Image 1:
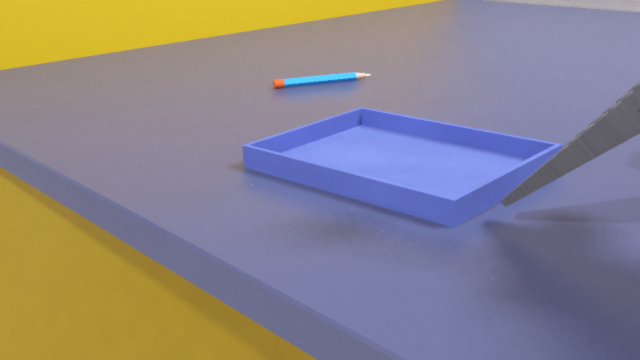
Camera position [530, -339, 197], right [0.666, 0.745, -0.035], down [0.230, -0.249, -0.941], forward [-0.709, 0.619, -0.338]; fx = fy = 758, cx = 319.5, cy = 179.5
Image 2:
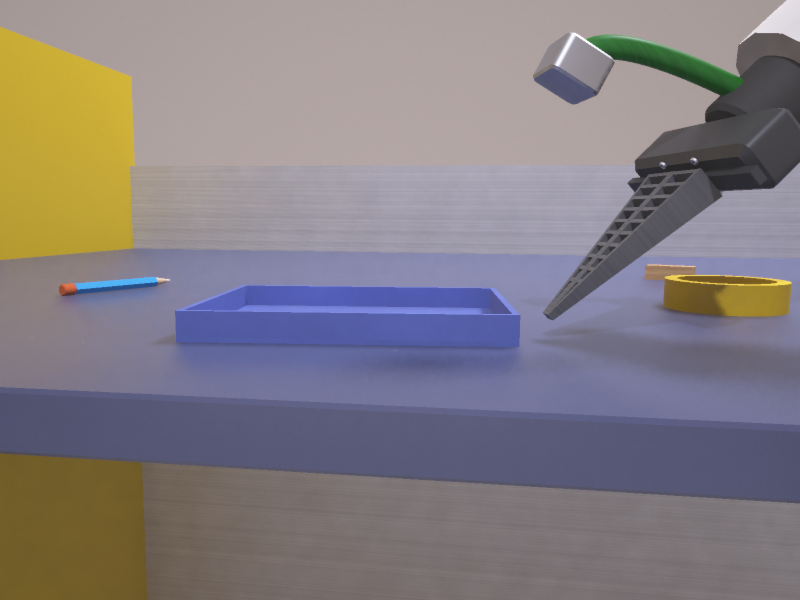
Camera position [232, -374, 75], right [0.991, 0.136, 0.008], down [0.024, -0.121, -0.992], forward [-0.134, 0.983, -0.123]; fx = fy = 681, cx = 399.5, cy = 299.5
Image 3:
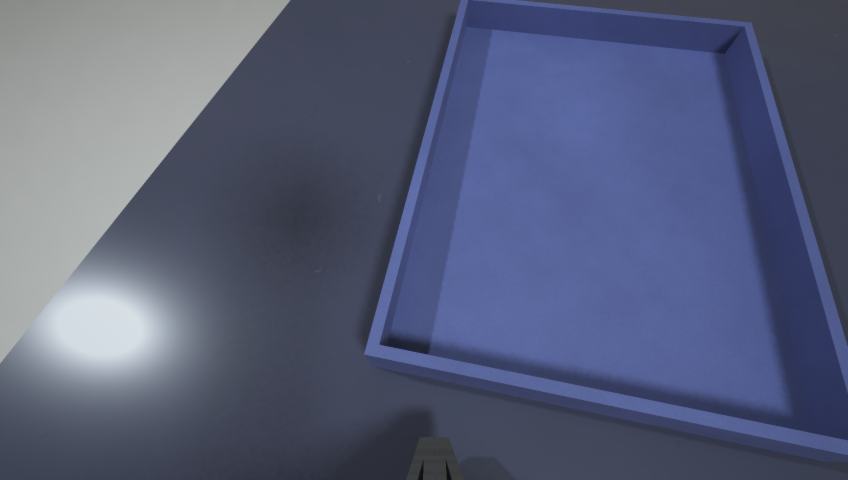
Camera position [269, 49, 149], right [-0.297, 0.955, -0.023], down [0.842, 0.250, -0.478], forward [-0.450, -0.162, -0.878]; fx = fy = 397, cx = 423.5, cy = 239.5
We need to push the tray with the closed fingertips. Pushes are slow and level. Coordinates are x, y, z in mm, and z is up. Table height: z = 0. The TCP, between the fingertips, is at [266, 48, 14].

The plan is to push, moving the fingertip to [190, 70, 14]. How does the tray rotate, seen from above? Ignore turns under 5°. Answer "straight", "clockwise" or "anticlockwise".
straight

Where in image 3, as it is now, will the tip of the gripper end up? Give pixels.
[545, 246]

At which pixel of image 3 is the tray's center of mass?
[590, 171]
